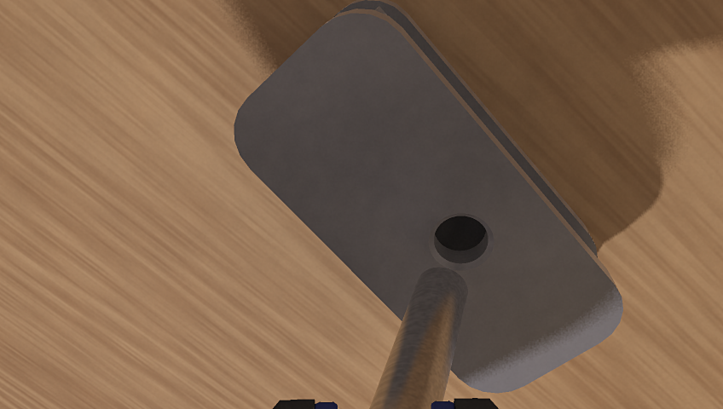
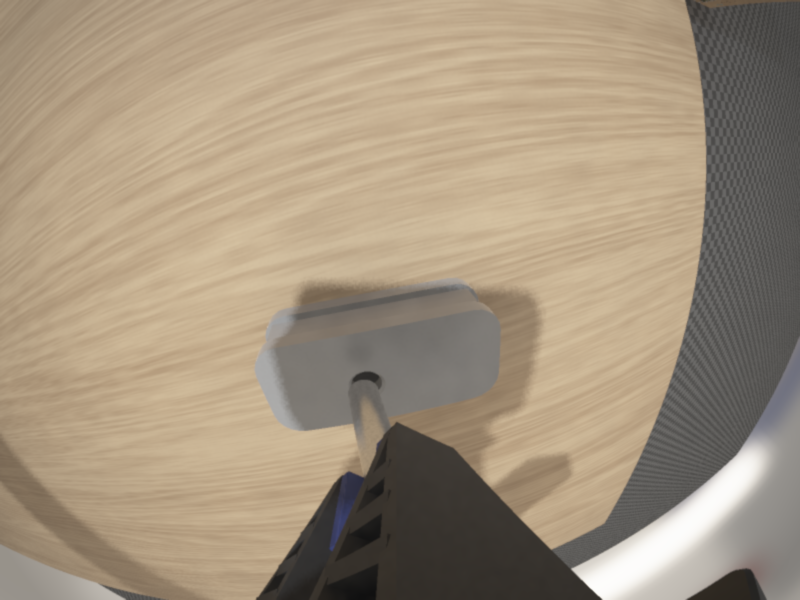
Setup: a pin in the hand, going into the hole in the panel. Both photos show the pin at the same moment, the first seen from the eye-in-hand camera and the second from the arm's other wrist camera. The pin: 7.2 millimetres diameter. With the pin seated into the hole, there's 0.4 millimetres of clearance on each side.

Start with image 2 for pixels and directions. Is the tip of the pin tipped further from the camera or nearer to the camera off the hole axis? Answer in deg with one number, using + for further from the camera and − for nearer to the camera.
9
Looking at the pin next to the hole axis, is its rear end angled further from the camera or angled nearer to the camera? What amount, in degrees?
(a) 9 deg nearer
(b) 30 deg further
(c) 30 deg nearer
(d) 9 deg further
a
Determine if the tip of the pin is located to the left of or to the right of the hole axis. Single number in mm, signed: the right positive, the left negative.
-1
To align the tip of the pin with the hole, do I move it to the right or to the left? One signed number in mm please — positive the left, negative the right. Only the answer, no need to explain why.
-1
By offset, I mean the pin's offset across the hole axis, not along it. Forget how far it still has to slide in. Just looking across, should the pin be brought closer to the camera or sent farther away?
farther away
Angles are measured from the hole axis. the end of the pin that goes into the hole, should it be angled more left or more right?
right
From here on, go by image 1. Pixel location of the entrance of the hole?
[461, 242]
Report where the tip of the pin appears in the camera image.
[441, 289]
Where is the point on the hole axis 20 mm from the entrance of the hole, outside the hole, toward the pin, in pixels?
[467, 322]
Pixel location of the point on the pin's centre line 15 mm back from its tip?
[420, 360]
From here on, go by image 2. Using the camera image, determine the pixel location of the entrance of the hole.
[367, 385]
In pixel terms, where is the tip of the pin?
[363, 393]
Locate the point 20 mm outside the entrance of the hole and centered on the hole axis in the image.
[375, 444]
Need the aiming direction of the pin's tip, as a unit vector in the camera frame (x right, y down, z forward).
[-0.22, -0.27, 0.94]
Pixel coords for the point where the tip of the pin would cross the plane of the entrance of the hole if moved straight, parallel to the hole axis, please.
[361, 373]
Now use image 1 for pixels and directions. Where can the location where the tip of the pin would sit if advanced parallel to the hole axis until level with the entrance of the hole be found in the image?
[441, 261]
